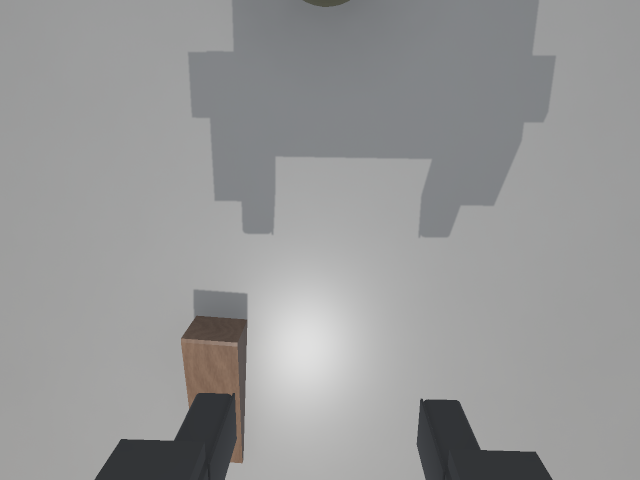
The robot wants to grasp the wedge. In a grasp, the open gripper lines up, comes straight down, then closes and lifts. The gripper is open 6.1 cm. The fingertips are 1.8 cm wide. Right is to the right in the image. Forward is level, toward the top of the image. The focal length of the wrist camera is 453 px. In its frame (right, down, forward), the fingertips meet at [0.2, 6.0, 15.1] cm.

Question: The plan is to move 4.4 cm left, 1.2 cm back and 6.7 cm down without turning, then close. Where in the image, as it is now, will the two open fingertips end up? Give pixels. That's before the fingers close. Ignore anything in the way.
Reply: [176, 347] and [301, 350]

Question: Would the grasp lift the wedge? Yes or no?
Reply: Yes

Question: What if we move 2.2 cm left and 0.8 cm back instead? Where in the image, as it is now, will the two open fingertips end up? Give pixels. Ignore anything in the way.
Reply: [173, 435] and [351, 440]

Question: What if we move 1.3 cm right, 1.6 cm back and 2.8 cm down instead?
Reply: [284, 406] and [435, 410]
